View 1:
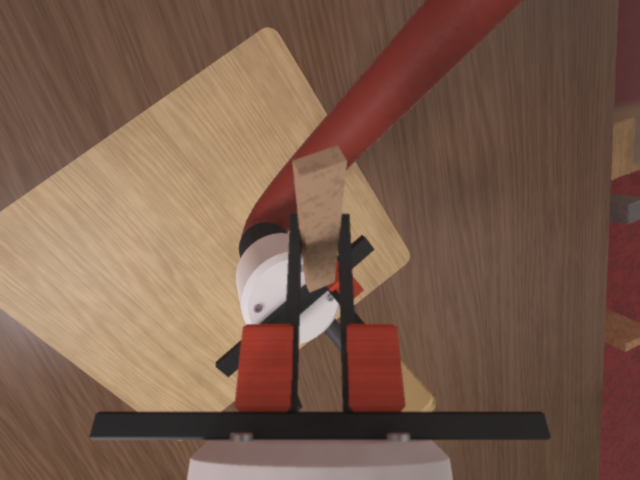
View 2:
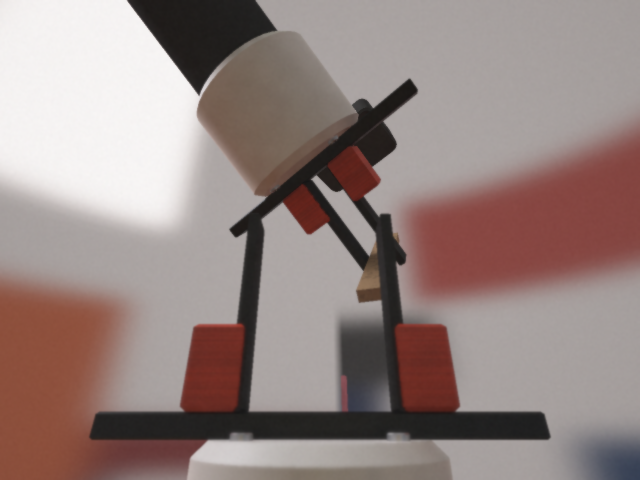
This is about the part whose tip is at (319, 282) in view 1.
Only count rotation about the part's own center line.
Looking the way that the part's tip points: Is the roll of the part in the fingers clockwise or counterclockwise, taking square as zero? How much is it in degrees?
counterclockwise, 23.7°

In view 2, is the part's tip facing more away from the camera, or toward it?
toward
